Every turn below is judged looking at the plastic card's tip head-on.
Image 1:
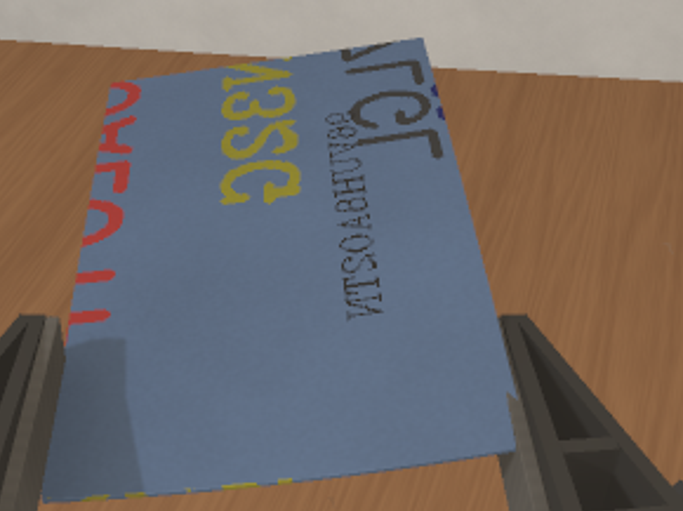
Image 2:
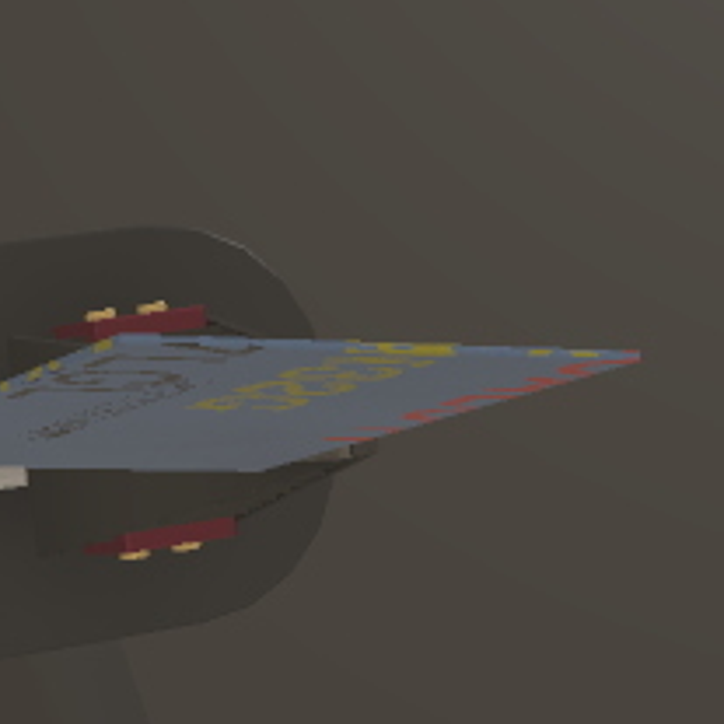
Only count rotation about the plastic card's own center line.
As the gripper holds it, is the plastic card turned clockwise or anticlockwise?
clockwise
